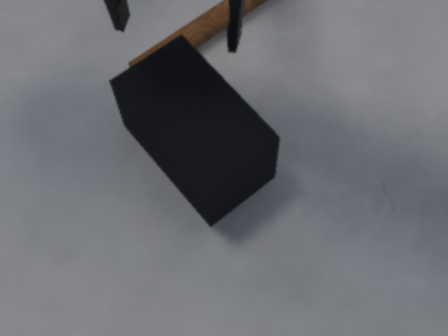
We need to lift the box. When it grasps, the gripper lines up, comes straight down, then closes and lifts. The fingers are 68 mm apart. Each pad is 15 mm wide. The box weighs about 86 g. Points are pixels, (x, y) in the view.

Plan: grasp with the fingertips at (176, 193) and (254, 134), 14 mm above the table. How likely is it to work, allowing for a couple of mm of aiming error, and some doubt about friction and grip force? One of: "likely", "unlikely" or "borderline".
likely
